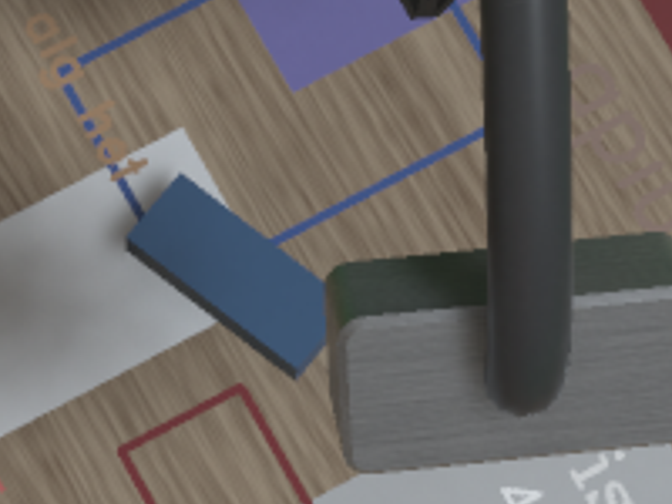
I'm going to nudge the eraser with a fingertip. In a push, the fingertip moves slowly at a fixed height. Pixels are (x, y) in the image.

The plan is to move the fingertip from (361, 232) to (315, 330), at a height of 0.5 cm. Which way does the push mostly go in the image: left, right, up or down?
down

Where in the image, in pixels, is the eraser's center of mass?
(238, 276)

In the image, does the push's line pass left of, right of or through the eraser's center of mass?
Right of it

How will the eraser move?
It slides, and turns clockwise by about 25° (seen from above).
